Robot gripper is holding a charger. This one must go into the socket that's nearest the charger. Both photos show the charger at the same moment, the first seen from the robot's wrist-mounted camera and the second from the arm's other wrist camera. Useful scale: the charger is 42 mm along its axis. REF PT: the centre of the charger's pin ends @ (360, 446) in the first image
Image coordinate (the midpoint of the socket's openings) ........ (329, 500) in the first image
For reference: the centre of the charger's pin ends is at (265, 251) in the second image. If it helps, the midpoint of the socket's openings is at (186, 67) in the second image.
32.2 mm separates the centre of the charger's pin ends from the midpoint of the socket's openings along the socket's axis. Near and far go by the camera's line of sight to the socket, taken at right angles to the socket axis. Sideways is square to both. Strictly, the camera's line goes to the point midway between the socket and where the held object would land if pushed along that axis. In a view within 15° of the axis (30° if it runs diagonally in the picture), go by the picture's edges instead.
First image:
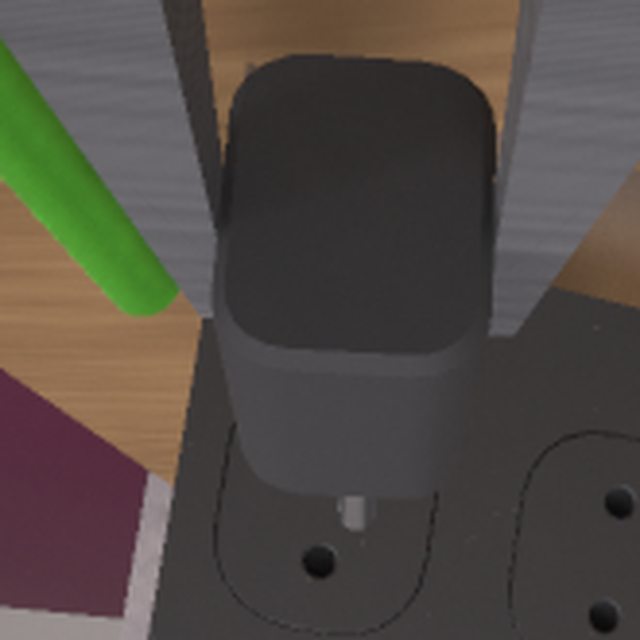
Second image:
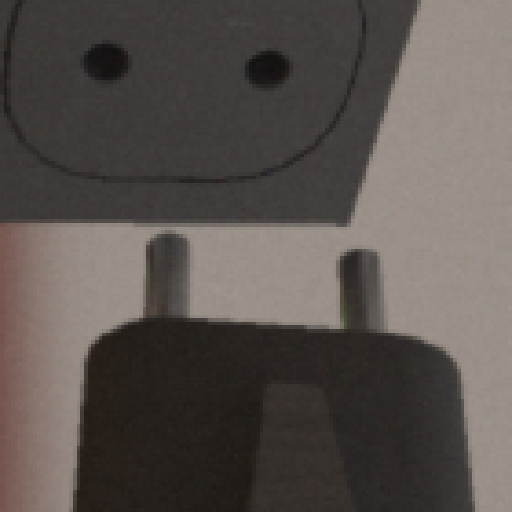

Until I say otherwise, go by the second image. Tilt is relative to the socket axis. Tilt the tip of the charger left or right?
Left
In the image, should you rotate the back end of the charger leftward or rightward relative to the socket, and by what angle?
Rightward, 14°
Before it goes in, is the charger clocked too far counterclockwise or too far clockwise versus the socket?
counterclockwise
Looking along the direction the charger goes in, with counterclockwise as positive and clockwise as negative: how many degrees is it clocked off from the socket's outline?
5°
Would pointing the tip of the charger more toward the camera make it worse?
Yes
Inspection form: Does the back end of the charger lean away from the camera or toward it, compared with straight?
The back end leans 5° away from the camera.
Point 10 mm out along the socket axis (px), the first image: (337, 482)
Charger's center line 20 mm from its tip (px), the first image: (359, 348)
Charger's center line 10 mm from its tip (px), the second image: (266, 332)
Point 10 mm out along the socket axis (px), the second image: (203, 119)
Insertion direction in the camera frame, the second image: [-0.22, -0.70, 0.68]
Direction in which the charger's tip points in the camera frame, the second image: [0.00, -0.80, 0.60]
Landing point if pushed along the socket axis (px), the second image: (202, 64)
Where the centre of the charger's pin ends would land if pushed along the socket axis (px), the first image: (330, 512)
